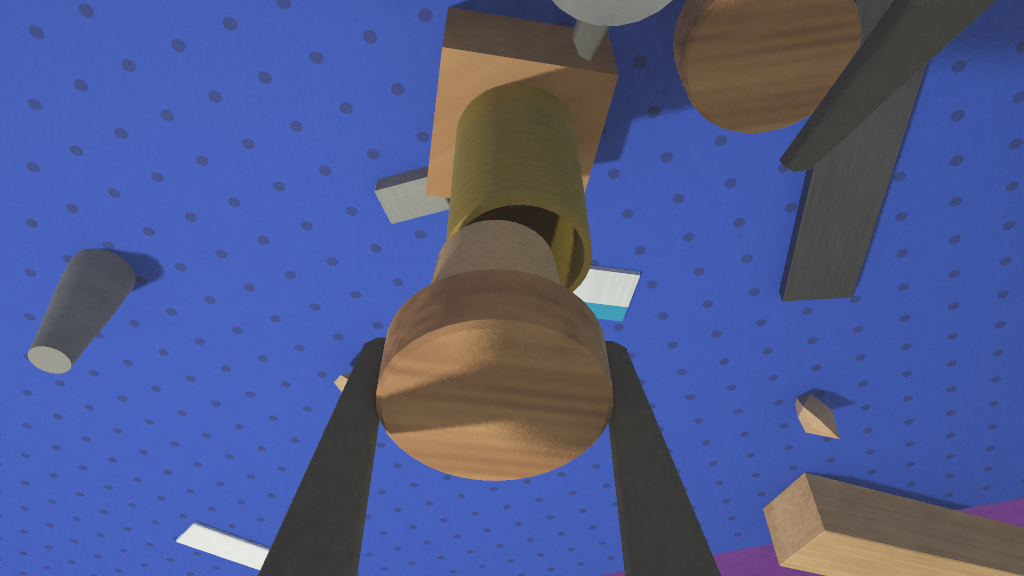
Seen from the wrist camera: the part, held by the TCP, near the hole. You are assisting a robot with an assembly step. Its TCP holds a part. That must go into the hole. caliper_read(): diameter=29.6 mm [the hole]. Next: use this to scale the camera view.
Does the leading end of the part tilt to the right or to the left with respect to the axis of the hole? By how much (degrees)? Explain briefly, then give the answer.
Leading end at [496, 268]
30 mm back along its center line: [495, 369]
If it were straight, that would be at [494, 375]
The difference has a component of 0.8 px to the right
At about 5.43 px/mm, that's 0.8 / 5.43 = 0.1 mm
Its back end leans asin(0.1 / 30) = 0° that way
Answer: 0°
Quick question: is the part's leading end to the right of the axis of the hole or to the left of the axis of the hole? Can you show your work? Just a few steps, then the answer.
Leading end at [496, 268], hole at [518, 258]
Gap along the axis ≈ 7.0 mm
Pushed straight in, it lands at [496, 248]
Its miss has a component of 22.3 px to the left
Scale that way ≈ 4.48 px/mm
Offset = 22.3 / 4.48 = 5.0 mm
Answer: Left
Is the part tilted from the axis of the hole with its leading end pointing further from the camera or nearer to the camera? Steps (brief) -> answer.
Leading end at [496, 268]
30 mm back along its center line: [495, 369]
If it were straight, that would be at [494, 375]
The difference has a component of 5.6 px nearer to the camera
At about 3.6 px/mm, that's 5.6 / 3.6 = 1.6 mm
Its back end leans asin(1.6 / 30) = 3° that way, so its leading end points further from the camera
Answer: Further
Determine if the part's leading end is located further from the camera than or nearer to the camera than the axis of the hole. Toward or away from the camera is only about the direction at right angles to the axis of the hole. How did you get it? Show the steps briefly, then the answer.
Leading end at [496, 268], hole at [518, 258]
Gap along the axis ≈ 7.0 mm
Pushed straight in, it lands at [496, 248]
Its miss has a component of 10.4 px nearer to the camera
Scale that way ≈ 3.45 px/mm
Offset = 10.4 / 3.45 = 3.0 mm
Answer: Nearer
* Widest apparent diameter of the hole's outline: 132 px
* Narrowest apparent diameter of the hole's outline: 100 px
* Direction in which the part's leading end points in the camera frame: [-0.01, -0.63, 0.78]
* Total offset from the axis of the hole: 5.8 mm
